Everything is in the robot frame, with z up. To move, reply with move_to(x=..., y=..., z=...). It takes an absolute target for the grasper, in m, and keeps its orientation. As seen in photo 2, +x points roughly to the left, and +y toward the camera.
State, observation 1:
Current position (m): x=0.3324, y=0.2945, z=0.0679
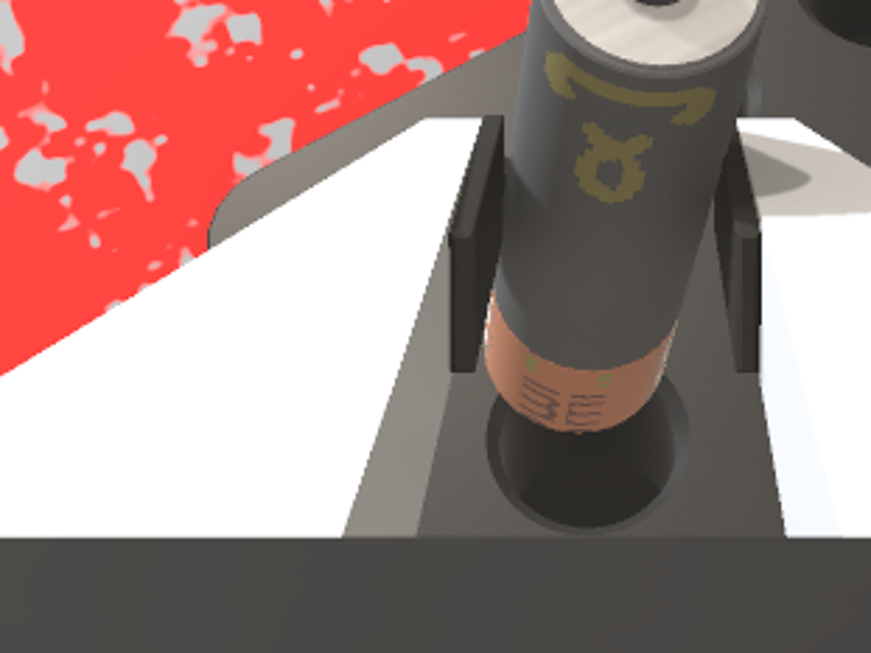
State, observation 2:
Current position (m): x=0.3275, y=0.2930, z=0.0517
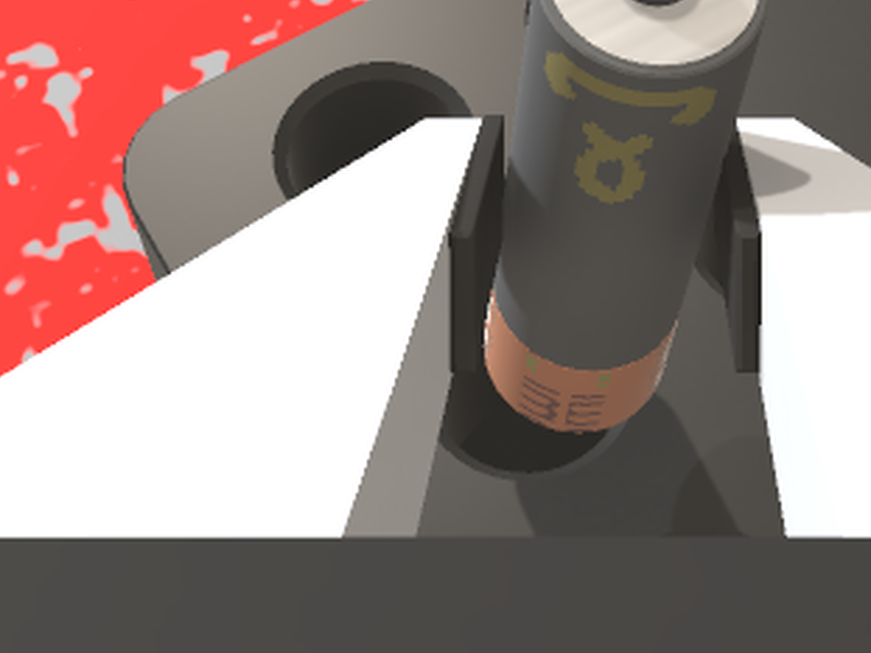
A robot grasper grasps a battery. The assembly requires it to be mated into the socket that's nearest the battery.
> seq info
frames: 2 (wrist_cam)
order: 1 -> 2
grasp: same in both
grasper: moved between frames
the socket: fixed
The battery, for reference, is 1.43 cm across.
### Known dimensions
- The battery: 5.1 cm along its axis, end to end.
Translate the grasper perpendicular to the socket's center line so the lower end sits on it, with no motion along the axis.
move_to(x=0.3313, y=0.2912, z=0.0517)
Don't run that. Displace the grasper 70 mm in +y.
move_to(x=0.3275, y=0.3630, z=0.0517)
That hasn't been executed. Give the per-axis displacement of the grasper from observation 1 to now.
x=-0.0049, y=-0.0015, z=-0.0162
